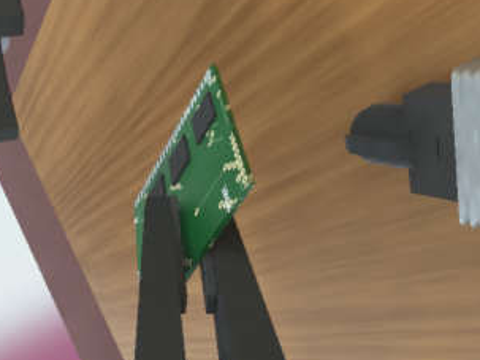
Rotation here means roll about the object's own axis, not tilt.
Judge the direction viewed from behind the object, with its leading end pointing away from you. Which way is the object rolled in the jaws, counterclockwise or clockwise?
clockwise
